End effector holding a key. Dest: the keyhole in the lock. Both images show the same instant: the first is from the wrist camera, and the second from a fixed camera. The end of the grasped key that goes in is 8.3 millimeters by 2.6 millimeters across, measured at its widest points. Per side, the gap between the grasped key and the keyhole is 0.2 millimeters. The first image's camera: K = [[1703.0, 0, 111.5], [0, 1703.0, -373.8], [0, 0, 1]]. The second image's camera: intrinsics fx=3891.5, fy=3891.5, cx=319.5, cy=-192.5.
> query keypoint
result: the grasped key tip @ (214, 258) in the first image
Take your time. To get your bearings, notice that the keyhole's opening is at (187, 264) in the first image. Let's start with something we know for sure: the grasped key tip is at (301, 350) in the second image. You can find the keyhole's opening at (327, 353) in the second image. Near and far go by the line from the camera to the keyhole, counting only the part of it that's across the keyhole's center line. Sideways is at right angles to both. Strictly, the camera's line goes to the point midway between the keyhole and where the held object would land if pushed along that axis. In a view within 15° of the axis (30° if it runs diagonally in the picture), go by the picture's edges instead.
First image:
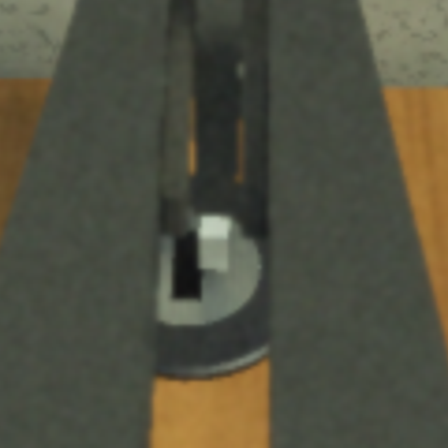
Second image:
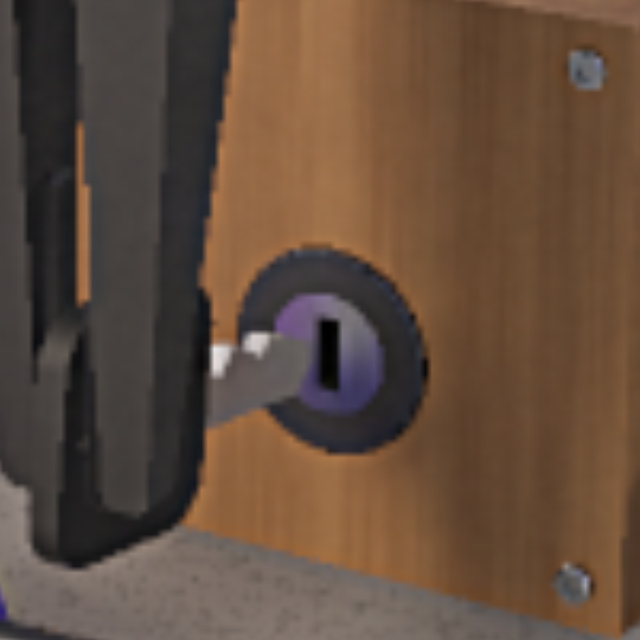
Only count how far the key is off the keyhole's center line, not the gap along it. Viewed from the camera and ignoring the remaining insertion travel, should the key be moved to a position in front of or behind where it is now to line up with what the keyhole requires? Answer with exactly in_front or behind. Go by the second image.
in_front
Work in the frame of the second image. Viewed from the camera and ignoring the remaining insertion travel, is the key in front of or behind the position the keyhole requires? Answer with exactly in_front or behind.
behind
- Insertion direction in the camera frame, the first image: [0.04, 0.88, 0.48]
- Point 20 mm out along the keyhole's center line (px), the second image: (235, 413)
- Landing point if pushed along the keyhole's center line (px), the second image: (307, 347)
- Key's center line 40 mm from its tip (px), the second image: (101, 429)
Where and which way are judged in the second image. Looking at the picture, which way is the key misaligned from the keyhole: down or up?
Up
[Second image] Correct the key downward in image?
Yes
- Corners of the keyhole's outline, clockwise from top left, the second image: (316, 315), (339, 320), (338, 392), (315, 387)
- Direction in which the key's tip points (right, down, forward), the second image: [0.52, -0.09, 0.85]
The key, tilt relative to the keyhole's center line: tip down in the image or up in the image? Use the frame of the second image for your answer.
Down
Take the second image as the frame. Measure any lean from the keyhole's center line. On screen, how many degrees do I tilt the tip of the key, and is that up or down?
6°, up
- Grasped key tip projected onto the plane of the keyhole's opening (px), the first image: (214, 267)
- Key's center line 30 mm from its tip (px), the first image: (218, 55)
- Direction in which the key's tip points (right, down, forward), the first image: [0.02, 0.81, 0.58]
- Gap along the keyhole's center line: 1.3 mm
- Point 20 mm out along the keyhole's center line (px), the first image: (184, 115)
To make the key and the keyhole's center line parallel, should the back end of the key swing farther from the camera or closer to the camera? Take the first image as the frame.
Farther
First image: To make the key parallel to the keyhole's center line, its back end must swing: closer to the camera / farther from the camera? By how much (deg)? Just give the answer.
Farther, 7°
